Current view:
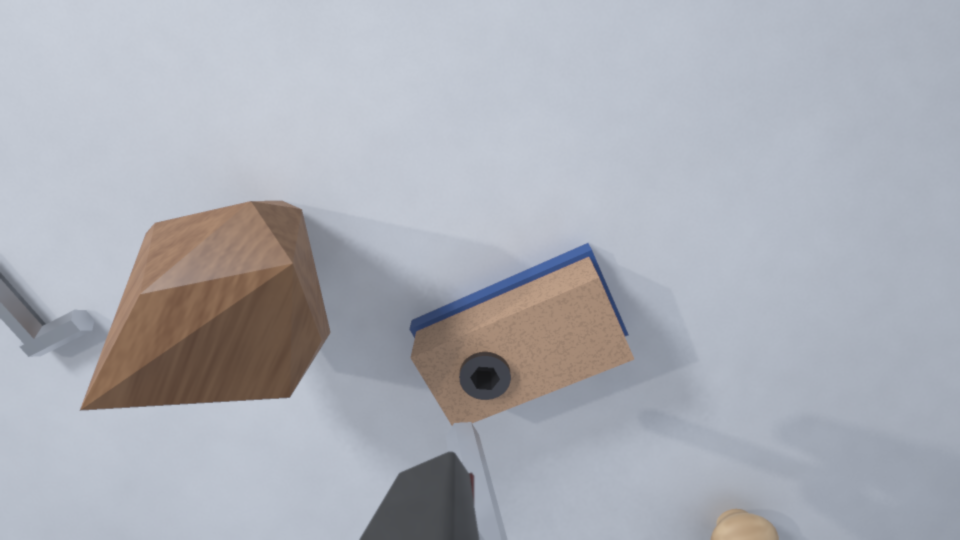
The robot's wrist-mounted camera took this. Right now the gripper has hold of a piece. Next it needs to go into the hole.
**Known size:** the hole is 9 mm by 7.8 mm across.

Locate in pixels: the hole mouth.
(485, 378)

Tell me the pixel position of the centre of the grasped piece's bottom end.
(462, 434)

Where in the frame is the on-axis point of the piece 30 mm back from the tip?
(480, 517)

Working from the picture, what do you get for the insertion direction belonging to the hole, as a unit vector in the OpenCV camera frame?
[0.01, -0.38, 0.92]

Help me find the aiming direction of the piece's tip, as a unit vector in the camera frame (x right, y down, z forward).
[-0.15, -0.30, 0.94]

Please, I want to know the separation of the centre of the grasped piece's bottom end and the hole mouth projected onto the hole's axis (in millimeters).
25.7 mm

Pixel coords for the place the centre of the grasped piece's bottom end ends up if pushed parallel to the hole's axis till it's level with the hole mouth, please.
(465, 378)

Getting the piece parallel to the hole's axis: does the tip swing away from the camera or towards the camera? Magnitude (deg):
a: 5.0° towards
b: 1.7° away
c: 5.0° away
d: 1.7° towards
a

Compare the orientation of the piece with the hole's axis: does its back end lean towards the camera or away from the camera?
towards

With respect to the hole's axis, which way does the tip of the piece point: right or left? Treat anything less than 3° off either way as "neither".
left
